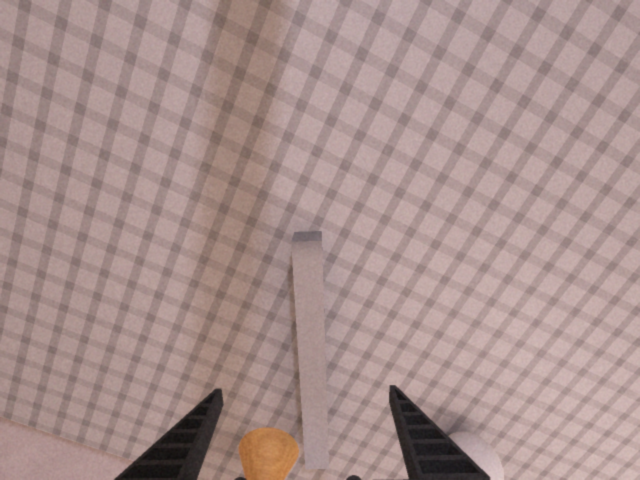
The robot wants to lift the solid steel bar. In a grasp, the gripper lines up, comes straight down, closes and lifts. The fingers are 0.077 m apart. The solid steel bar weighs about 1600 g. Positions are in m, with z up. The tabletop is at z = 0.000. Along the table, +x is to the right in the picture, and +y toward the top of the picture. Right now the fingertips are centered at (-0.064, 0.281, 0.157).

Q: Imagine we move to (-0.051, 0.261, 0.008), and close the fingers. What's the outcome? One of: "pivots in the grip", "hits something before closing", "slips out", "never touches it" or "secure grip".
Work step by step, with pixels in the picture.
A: Open fingertips: (286, 291) and (367, 289)
Their height above the table: 0.008 m
Way in: clear.
The fingers overlap it by 0.024 m from their tips.
Width at the pads: 0.025 m
Once gripped, the pads press on it head-on.
Weight: about 1600 g
Center of mass: (312, 358), 0.070 m horizontally from the middle of where it's gripped
That's more twist than the pads can resist.
Answer: pivots in the grip
